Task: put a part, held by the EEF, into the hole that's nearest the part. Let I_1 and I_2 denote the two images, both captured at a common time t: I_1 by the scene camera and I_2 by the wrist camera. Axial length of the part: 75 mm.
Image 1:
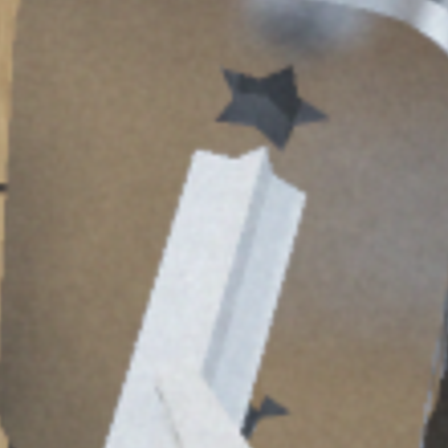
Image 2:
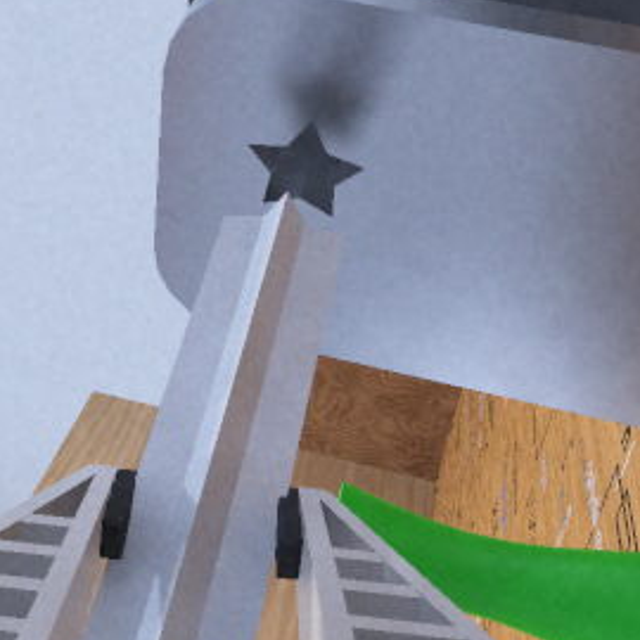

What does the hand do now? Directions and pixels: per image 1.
Roll the part 2 degrees clockwise, as seen from its tail end. Then slide it straight in.
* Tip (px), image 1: [245, 181]
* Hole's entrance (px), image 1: [268, 105]
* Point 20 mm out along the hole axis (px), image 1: [234, 211]
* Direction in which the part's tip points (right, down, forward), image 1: [0.23, -0.73, 0.65]
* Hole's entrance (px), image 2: [303, 171]
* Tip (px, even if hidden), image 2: [283, 238]
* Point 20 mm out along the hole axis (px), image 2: [274, 268]
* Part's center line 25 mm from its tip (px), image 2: [244, 378]
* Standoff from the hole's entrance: 14.5 mm
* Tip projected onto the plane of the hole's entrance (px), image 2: [304, 170]
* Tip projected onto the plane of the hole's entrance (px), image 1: [269, 105]
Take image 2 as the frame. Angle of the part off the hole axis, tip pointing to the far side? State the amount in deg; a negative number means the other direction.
1
